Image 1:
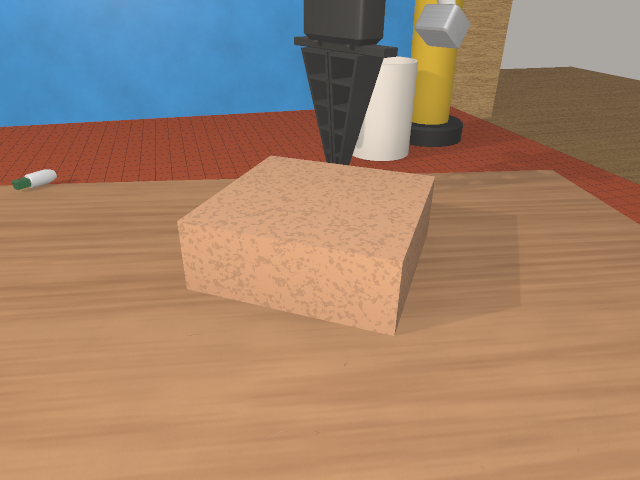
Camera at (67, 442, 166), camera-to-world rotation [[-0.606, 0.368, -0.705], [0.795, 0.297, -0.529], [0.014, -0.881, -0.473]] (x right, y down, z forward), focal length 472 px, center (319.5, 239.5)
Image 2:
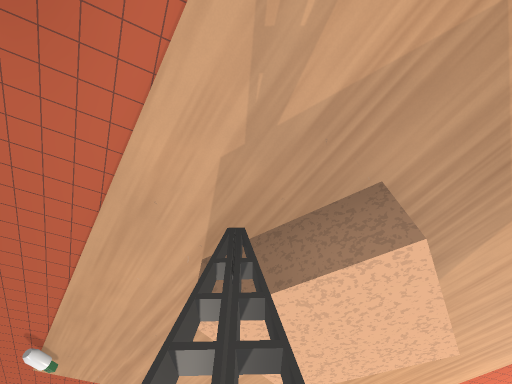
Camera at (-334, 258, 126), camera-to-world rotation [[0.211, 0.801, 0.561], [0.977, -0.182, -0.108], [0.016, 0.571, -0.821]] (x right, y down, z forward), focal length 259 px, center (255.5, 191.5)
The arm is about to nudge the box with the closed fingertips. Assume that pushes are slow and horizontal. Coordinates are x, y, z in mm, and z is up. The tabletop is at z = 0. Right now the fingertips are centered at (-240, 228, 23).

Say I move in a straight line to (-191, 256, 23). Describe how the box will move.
It slides along with almost no turn.

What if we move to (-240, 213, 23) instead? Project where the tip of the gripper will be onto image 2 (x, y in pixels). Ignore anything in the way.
(209, 237)

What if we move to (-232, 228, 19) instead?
(240, 237)

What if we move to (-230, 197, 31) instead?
(185, 264)

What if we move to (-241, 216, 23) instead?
(214, 235)
